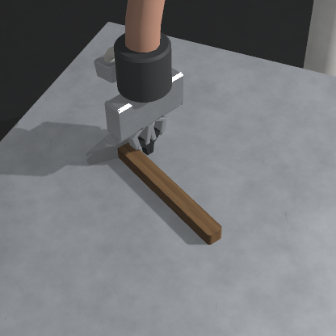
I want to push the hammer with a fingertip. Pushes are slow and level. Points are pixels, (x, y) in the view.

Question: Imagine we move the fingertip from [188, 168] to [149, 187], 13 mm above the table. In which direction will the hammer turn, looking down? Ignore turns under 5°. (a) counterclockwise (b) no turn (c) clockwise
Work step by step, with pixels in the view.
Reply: In the view, it goes mostly left.
The center of mass is at [126, 147].
The push's line passes below the center of mass.
Pushing left, below the center of mass, turns it clockwise.
Answer: c
